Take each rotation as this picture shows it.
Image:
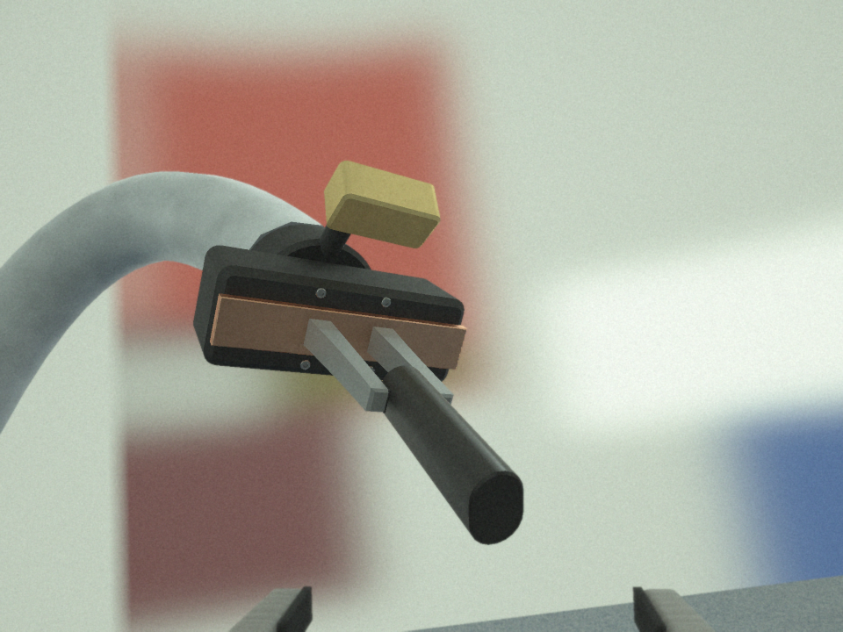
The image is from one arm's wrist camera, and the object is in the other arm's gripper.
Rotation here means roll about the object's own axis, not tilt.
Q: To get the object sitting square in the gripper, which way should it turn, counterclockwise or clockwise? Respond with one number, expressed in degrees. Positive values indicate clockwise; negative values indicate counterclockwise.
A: 18
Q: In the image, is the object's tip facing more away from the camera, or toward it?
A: Toward
